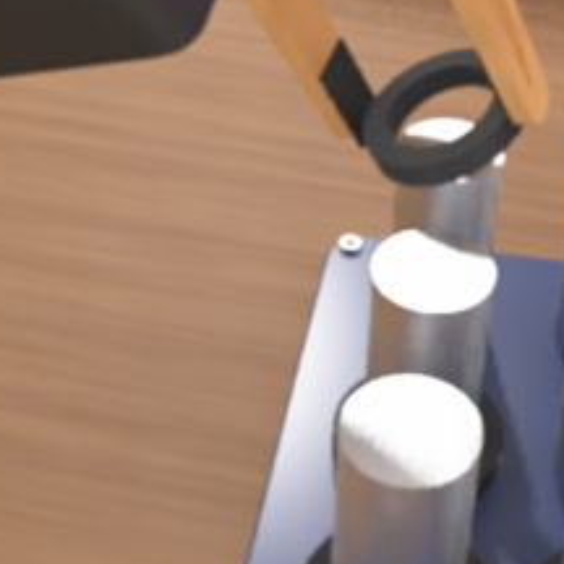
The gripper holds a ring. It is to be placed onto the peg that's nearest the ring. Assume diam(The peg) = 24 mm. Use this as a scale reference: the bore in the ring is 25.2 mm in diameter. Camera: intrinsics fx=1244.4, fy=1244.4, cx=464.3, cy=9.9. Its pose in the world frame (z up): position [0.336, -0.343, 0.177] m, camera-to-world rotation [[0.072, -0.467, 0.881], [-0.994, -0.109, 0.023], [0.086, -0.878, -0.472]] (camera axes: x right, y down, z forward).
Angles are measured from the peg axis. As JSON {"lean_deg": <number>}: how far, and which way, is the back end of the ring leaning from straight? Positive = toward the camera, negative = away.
{"lean_deg": 9}

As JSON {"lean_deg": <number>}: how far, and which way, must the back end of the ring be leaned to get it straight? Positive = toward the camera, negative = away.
{"lean_deg": -9}

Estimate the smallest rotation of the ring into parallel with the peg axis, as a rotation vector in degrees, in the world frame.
[25, 9, 0]

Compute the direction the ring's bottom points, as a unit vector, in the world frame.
[0.16, -0.43, -0.89]

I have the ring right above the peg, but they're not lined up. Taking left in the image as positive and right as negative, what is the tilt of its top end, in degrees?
26°

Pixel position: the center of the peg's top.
(451, 150)

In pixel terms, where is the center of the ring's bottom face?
(450, 126)

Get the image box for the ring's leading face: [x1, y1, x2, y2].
[374, 69, 527, 187]

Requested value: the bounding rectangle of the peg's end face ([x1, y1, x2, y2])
[397, 120, 503, 181]

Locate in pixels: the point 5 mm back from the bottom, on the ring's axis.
(441, 110)

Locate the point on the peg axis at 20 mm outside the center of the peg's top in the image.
(458, 74)

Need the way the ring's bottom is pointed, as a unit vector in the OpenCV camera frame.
[0.36, 0.76, 0.55]

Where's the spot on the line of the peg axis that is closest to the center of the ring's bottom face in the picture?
(454, 119)

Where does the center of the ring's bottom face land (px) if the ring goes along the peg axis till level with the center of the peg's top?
(447, 157)
